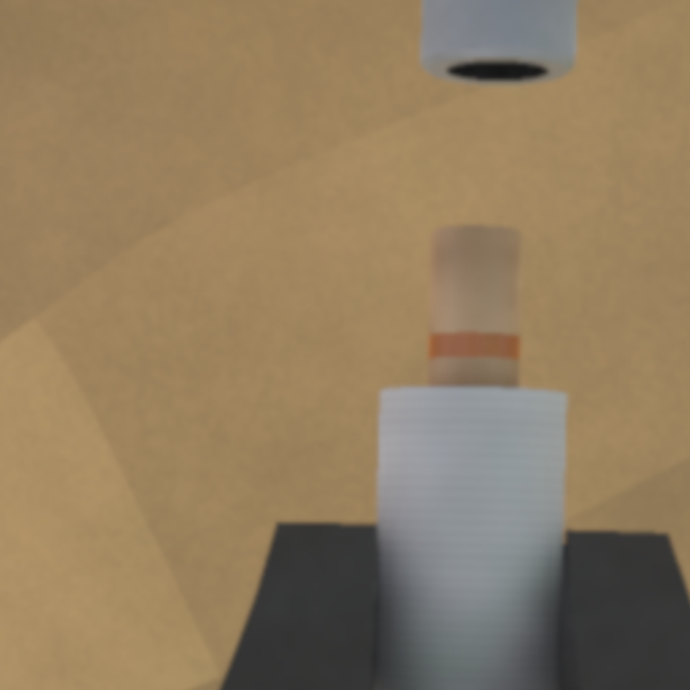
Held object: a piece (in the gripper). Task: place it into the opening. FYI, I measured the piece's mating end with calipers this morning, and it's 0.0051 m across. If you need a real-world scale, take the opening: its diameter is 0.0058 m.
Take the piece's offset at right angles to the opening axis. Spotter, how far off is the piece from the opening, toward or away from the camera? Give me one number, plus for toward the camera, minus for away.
+2.7 mm

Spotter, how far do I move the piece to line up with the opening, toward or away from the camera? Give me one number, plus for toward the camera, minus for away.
-2.7 mm

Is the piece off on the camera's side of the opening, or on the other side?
the camera's side

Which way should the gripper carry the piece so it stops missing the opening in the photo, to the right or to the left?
It should carry it to the right.

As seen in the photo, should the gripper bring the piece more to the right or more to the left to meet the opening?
It should bring it more to the right.

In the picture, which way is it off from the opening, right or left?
left
